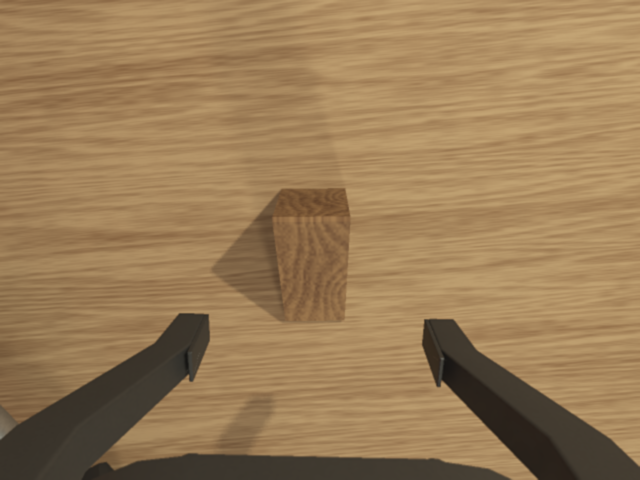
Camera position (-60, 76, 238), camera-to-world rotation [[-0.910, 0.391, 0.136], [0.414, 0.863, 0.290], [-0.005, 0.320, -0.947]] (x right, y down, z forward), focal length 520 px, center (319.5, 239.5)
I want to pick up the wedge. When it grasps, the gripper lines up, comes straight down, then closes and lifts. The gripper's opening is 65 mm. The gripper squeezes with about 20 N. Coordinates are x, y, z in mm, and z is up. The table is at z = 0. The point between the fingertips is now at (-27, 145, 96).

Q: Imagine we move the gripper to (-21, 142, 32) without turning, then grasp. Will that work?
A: Yes.

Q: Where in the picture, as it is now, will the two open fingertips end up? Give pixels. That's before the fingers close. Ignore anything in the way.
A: (224, 252) and (378, 255)

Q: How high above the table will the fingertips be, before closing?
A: 32 mm

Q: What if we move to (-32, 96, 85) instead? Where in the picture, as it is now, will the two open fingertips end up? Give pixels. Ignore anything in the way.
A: (151, 167) and (371, 172)

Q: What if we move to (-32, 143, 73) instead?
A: (233, 283) and (421, 288)

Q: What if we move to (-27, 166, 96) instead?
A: (240, 379) and (445, 384)
